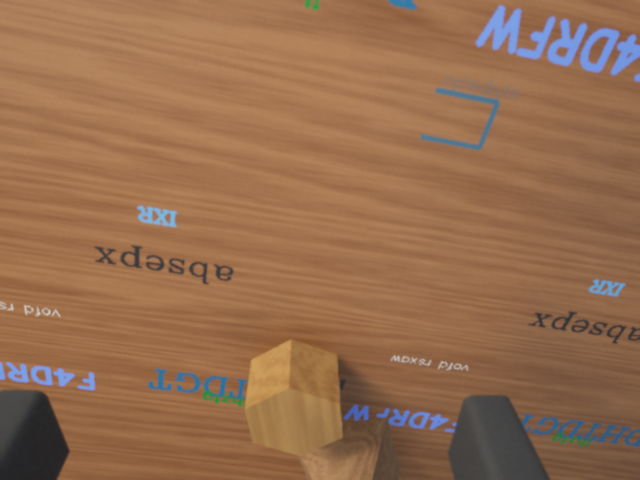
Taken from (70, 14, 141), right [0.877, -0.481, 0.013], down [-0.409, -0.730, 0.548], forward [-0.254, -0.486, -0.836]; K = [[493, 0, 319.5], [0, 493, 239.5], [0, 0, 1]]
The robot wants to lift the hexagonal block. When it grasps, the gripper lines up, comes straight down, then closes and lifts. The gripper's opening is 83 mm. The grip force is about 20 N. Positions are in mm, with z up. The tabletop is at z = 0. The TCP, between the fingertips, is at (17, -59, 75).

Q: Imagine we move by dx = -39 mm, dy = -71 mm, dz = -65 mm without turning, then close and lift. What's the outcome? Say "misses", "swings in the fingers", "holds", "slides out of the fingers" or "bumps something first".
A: holds

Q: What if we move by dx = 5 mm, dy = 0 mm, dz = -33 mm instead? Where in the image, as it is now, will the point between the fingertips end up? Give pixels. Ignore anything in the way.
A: (287, 311)

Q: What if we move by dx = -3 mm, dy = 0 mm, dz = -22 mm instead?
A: (256, 353)
